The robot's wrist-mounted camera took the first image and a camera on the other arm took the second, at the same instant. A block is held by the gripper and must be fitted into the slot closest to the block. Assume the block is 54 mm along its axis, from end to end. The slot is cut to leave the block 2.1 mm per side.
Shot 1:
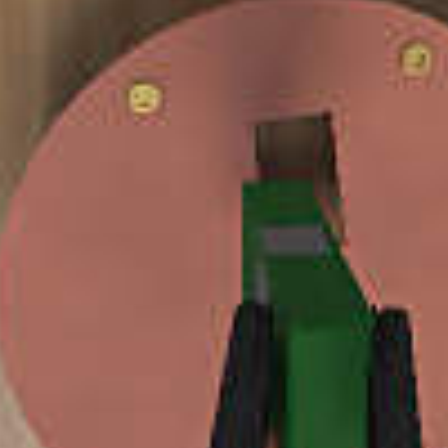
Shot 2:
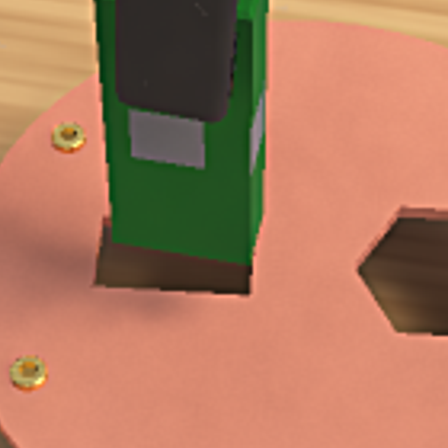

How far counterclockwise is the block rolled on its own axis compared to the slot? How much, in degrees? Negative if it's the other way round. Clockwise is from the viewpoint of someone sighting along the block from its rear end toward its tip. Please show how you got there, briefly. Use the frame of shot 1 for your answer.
Across its tip, its midline runs from [245, 242] to [299, 240]
Matched to the slot, that would run from [246, 246] to [299, 237]
So it's rolled about 8° clockwise
Answer: -8

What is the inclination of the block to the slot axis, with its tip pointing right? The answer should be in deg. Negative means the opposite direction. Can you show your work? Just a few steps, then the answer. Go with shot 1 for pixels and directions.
Tip at [272, 241]
50 mm back along its center line: [324, 388]
If it were straight, that would be at [322, 389]
The difference has a component of 2.5 px right
At about 8.13 px/mm, that's 2.5 / 8.13 = 0.3 mm
Its rear end leans asin(0.3 / 50) = 0° that way
Answer: 0
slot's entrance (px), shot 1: [300, 185]
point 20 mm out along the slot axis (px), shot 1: [318, 224]
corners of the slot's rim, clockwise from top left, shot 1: [251, 123], [332, 111], [346, 244], [268, 257]
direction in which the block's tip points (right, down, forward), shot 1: [-0.17, -0.24, 0.96]
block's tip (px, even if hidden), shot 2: [188, 230]
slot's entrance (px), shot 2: [175, 254]
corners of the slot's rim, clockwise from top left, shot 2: [102, 215], [256, 224], [250, 295], [91, 286]
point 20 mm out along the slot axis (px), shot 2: [172, 177]
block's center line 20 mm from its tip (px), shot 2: [186, 145]
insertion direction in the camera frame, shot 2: [-0.01, 0.63, 0.78]
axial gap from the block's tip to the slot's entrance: 16.4 mm
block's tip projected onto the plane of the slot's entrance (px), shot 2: [190, 292]
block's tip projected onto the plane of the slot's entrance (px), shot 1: [261, 208]

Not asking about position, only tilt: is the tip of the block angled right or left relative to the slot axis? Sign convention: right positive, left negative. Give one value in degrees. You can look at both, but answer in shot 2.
0
